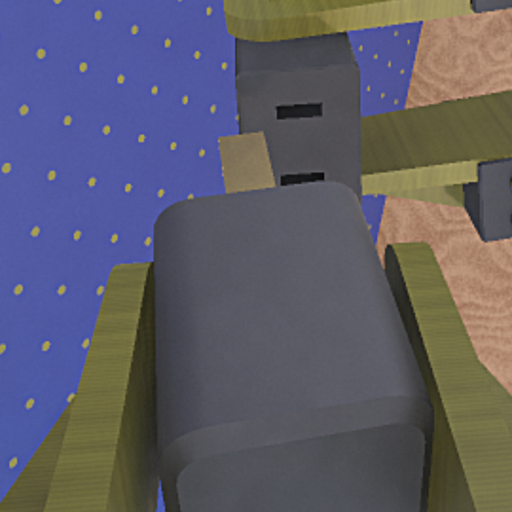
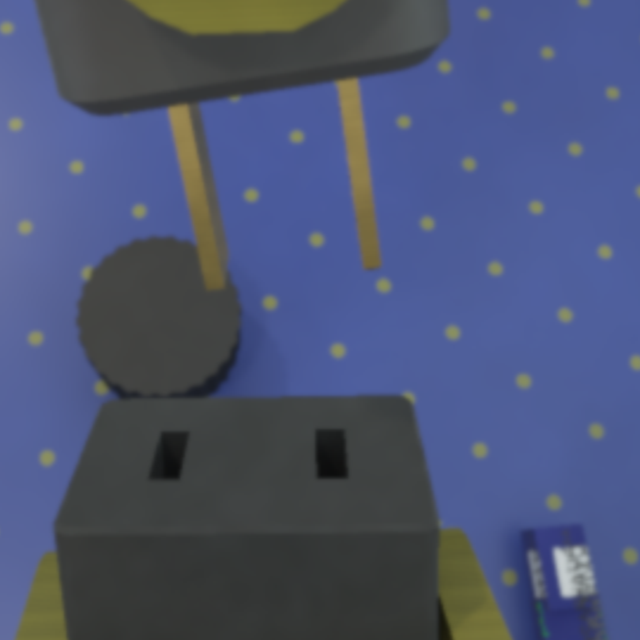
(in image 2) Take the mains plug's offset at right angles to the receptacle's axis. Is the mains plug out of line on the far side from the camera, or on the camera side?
On the far side from the camera, 8.9 mm.
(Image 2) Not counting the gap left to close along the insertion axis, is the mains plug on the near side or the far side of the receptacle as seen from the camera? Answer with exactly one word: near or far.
far
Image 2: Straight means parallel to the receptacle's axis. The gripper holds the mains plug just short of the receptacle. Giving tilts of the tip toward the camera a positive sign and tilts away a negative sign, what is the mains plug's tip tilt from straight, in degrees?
-5°
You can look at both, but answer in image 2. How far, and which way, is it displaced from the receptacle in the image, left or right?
4.1 mm right
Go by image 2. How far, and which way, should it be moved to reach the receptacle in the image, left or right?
4.1 mm left
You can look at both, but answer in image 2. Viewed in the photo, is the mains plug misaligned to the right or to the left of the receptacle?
Right
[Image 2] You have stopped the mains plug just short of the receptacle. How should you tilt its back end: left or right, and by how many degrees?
Right, 7°
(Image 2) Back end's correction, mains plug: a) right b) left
a
